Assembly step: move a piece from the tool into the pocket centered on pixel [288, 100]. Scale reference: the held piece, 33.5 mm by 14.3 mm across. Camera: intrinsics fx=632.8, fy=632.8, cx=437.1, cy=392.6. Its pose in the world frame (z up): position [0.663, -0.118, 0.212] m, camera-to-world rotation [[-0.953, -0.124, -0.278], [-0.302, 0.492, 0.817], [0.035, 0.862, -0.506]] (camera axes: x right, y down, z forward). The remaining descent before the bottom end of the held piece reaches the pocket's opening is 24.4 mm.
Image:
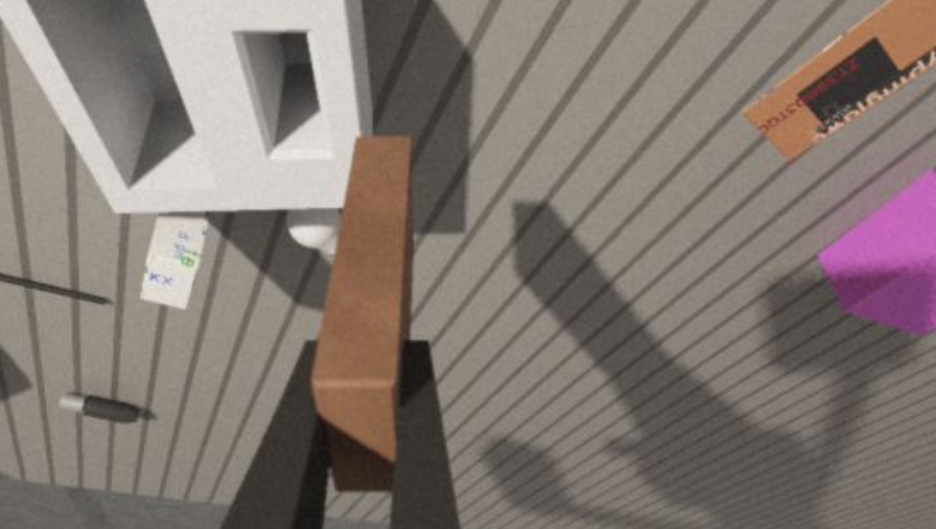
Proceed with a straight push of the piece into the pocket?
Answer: No. Swing the piece's rear end 4 degrees right and 11 degrees away from the camera, pivoting on its tip. Move the piece 29.1 mm left and 6.9 mm toward the camera. Then push it straight in.
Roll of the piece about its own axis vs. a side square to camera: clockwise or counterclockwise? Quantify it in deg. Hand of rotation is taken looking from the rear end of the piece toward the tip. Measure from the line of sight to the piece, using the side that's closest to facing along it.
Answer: 8 degrees counterclockwise
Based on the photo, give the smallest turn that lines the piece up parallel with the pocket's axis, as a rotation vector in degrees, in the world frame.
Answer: [-10, -5, 0]
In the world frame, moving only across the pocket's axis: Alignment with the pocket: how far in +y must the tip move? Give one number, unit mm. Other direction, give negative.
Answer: -3.5
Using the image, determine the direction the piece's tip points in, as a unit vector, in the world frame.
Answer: [-0.09, 0.18, -0.98]
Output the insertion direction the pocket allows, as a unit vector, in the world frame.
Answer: [0.00, 0.00, -1.00]
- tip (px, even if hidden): (387, 192)
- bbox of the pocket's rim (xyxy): [241, 37, 327, 154]
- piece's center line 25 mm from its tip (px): (381, 245)
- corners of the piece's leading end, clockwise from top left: (359, 137), (407, 137), (411, 240), (369, 240)
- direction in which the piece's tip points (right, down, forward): [0.00, -0.75, 0.67]
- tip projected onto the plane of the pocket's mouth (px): (387, 135)
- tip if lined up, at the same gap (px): (280, 159)
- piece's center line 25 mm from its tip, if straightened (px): (386, 260)
